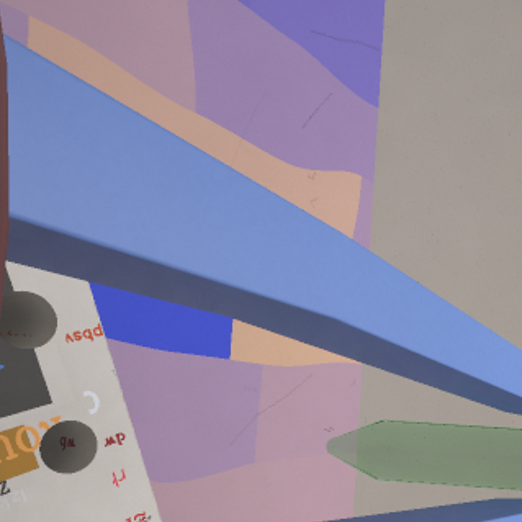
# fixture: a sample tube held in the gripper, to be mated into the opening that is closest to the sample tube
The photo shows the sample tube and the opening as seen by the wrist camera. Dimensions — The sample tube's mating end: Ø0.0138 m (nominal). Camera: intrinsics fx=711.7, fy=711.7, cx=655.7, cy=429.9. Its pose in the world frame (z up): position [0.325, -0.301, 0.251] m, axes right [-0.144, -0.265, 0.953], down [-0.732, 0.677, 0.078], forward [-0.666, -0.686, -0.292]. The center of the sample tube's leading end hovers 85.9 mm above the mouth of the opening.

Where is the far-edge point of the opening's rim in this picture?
[97, 449]

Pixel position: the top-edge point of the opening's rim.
[74, 420]

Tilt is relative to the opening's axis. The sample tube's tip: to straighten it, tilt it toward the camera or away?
Away, by 10.7°.

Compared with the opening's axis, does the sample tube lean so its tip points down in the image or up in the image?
Down

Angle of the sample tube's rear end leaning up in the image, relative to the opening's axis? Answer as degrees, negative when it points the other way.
2.2

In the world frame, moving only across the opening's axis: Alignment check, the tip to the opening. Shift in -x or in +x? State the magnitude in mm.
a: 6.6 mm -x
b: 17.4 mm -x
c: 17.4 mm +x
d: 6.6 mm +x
a

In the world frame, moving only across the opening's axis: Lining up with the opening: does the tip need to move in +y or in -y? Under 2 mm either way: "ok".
+y

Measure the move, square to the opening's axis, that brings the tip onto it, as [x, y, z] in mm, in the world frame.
[-6.6, 3.8, 0.0]

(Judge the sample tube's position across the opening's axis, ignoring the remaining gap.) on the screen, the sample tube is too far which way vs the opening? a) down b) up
b

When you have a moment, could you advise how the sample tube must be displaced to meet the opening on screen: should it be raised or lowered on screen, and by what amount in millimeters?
Lowered, 7.2 mm

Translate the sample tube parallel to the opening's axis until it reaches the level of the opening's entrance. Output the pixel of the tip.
[64, 419]

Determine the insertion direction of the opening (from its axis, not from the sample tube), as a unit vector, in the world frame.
[0.00, 0.00, -1.00]

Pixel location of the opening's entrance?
[69, 447]

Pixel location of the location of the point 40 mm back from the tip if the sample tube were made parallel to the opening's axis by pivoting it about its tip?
[485, 462]

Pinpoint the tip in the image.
[330, 446]

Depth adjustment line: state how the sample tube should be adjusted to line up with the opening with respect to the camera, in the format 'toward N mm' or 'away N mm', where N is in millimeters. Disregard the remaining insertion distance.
away 2.6 mm

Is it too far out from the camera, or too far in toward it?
Too far in toward the camera, 2.6 mm.

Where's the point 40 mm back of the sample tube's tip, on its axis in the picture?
[500, 457]

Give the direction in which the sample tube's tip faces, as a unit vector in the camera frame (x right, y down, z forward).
[-0.99, -0.06, 0.11]

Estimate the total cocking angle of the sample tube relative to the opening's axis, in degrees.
10.9°
